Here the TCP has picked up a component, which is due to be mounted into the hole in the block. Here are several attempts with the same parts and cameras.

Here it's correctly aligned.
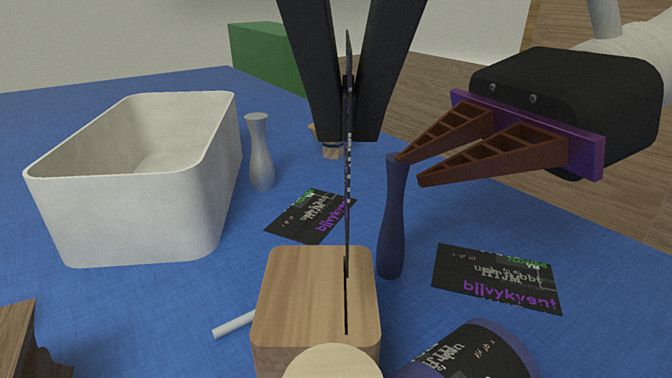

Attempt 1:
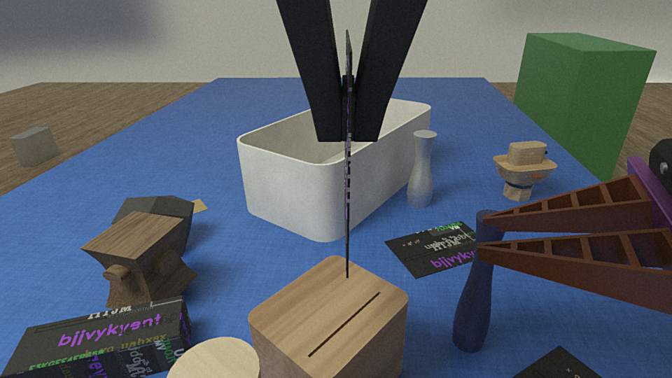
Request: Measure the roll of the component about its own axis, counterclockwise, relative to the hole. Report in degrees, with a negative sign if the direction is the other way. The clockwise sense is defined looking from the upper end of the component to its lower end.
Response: +42

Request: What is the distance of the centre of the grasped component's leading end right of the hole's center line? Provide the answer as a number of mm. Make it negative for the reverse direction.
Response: -0.2

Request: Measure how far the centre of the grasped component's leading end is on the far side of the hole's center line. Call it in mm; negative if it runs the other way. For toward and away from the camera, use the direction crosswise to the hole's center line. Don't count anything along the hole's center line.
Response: +7.4

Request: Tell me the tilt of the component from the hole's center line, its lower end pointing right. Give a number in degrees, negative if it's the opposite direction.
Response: -1

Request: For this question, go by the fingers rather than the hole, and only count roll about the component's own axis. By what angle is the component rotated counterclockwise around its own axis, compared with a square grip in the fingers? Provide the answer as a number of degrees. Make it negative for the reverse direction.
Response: 0

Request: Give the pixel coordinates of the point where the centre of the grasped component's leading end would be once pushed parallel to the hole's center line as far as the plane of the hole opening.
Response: (347, 310)

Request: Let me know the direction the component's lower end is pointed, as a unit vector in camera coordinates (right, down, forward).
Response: [0.00, 0.87, 0.49]

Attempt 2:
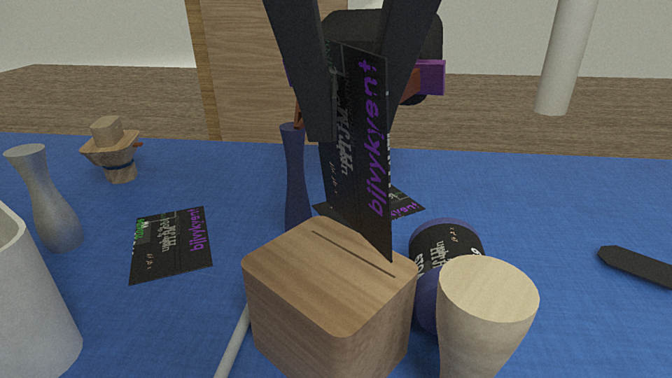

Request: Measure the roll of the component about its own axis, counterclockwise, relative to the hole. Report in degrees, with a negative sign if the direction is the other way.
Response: -16

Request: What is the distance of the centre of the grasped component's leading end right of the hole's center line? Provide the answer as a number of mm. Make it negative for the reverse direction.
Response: +2.7

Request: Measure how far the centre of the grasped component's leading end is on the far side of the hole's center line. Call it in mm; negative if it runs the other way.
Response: -2.3

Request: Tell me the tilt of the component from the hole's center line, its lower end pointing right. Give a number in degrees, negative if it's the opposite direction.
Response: +6

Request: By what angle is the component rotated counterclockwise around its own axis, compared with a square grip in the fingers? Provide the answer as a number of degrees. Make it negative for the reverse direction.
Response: +32

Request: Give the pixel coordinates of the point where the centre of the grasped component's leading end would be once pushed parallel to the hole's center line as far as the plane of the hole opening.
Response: (355, 255)

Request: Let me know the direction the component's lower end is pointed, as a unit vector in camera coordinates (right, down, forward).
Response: [0.10, 0.80, 0.59]
